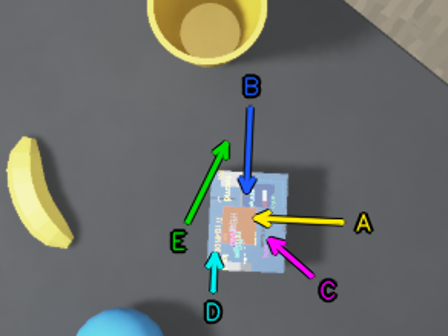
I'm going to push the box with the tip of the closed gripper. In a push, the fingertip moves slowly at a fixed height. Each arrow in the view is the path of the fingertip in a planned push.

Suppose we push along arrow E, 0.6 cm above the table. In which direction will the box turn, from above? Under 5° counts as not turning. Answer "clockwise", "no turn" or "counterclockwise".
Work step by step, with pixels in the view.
The push goes from [187, 222] to [225, 143].
In the view, it goes mostly up.
The center of mass is at [246, 219].
The push's line passes left of the center of mass.
Pushing up, left of the center of mass, turns it clockwise.
Answer: clockwise
